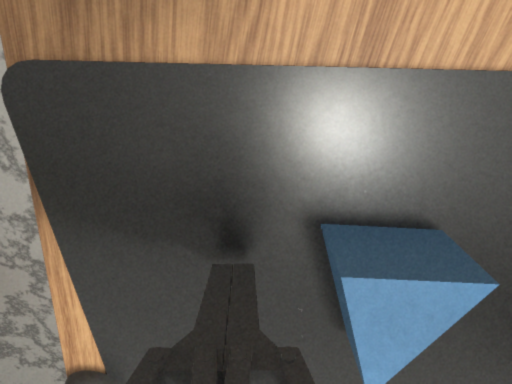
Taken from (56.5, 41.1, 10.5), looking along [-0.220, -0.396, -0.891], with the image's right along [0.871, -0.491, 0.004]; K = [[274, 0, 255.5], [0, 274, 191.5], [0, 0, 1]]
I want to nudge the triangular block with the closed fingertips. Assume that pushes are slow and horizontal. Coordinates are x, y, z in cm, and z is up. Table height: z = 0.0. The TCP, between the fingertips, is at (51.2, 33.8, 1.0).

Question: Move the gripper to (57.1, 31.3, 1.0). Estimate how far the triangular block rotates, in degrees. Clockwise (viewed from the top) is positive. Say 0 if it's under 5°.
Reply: 40

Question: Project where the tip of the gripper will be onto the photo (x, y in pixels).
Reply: (374, 258)

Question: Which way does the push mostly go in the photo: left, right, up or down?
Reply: right

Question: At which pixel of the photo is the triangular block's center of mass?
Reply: (382, 294)

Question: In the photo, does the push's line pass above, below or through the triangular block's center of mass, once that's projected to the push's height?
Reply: Above it

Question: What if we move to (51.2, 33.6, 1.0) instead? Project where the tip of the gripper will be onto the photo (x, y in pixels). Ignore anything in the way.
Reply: (235, 274)

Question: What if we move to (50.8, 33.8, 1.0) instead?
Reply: (224, 275)

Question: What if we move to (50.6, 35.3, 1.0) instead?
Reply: (203, 254)
